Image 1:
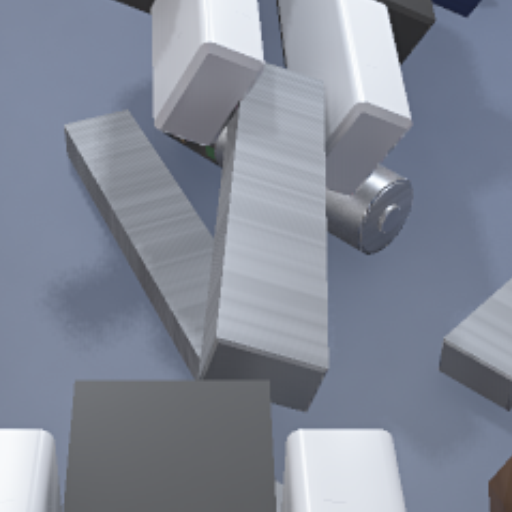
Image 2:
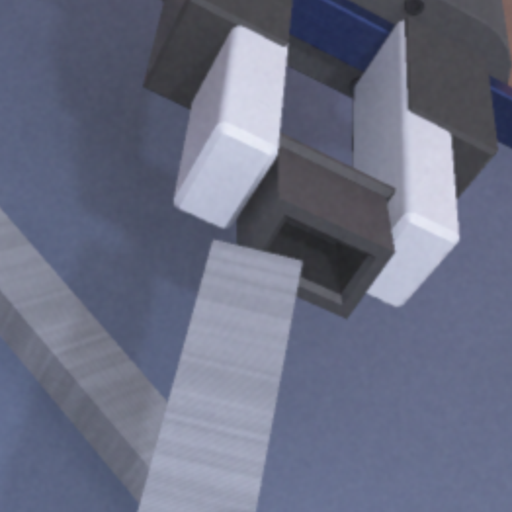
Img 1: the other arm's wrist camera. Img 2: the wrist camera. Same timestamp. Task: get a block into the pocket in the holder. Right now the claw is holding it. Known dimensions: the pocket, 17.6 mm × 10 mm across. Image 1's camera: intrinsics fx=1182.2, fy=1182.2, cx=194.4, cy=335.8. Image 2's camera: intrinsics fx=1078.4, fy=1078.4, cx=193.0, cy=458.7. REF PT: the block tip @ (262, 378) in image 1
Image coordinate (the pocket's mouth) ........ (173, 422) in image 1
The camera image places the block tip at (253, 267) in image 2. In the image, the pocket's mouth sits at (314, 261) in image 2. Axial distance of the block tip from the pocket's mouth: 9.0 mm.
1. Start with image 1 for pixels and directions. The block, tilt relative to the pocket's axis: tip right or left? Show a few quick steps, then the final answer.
Tip at (262, 378)
50 mm back along its center line: (271, 189)
If it were straight, that would be at (250, 150)
The difference has a component of 21.6 px right
At about 5.87 px/mm, that's 21.6 / 5.87 = 3.7 mm
Its back end leans asin(3.7 / 50) = 4° that way, so its tip points left
=> Left
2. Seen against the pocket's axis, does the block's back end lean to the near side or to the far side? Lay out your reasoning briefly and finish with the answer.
Tip at (262, 378)
50 mm back along its center line: (271, 189)
If it were straight, that would be at (250, 150)
The difference has a component of 36.3 px to the far side
At about 4.56 px/mm, that's 36.3 / 4.56 = 8.0 mm
Its back end leans asin(8.0 / 50) = 9° that way, so its tip points to the near side
=> Far side
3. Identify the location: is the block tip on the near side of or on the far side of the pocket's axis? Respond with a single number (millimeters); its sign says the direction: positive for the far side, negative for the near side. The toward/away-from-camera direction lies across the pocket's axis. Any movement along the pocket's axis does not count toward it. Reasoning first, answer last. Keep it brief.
Image 1: tip at (262, 378), pocket at (173, 422)
Image 2: tip at (253, 267), pocket at (314, 261)
Let g be the gap along the axis, d the offset away from image 1's camera, and s the offset to the right in image 1
s ≈ 12.3 mm
In image 1 it looks 6.4 mm out along the axis: 0.79 g - 0.62 d + 0.03 s = 6.4
In image 2 it looks 0.1 mm out along the axis: 0.54 g + 0.69 d - 0.48 s = 0.1
Solving: g = 9.0 mm, d = 1.7 mm
=> +1.7
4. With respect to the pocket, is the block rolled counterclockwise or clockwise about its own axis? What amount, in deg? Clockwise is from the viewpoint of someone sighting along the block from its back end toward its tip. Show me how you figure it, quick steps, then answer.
Across its tip, its midline runs from (209, 363) to (314, 392)
Matched to the pocket, that would run from (207, 374) to (317, 381)
So it's rolled about 16° counterclockwise
=> Counterclockwise, 16°
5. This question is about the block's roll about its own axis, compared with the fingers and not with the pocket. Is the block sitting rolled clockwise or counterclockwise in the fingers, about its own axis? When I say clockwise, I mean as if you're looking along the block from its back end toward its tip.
Clockwise
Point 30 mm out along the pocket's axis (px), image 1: (175, 265)
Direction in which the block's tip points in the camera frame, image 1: [-0.08, 0.62, -0.78]
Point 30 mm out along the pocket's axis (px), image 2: (321, 357)
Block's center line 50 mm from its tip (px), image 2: (205, 474)
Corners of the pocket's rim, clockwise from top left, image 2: (286, 221), (368, 259), (340, 298), (261, 262)
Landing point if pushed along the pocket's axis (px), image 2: (253, 241)
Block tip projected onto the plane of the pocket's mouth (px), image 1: (264, 428)
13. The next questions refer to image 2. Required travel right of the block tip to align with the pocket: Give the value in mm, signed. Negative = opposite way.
+11.3
